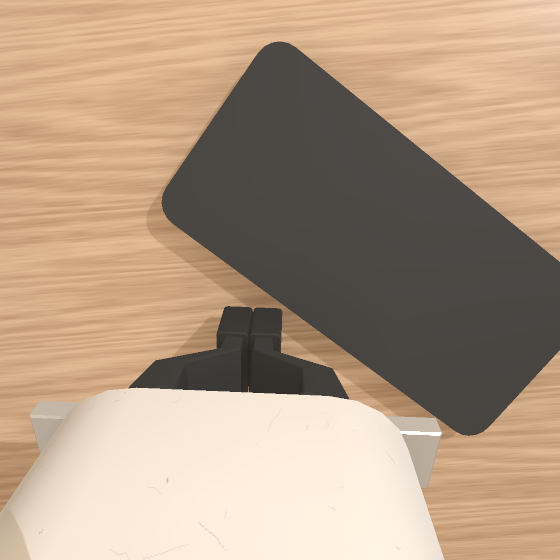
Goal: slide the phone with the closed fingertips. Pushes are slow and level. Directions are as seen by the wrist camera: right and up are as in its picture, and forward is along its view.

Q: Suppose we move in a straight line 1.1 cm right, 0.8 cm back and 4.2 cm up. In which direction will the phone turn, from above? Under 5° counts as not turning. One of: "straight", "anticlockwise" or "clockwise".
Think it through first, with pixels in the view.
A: The push goes from [252, 336] to [281, 222].
In the view, it goes mostly up.
The center of mass is at [379, 253].
The push's line passes left of the center of mass.
Pushing up, left of the center of mass, turns it clockwise.
Answer: clockwise
